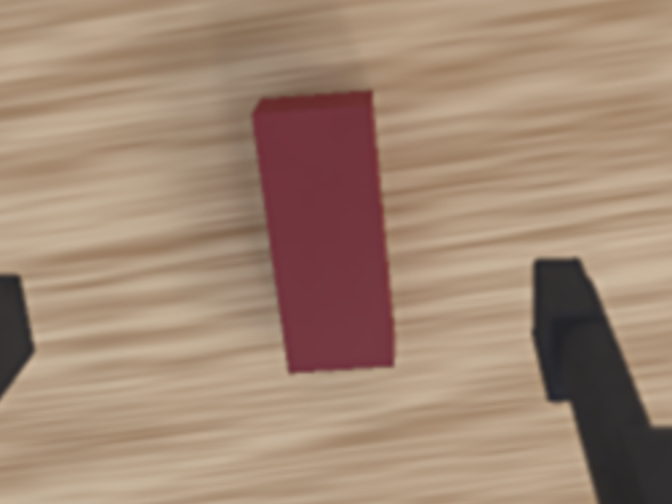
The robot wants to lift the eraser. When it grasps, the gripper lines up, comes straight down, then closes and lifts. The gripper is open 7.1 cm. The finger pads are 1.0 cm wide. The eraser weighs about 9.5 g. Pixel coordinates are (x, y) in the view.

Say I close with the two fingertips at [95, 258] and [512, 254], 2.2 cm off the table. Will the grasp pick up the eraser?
No.
